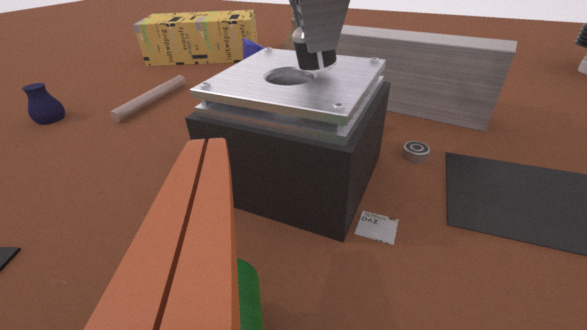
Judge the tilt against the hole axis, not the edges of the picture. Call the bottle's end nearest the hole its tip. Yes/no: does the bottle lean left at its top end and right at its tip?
yes
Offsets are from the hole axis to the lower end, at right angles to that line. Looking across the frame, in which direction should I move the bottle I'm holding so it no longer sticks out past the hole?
To the left.
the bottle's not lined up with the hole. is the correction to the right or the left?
to the left
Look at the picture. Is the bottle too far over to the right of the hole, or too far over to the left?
right
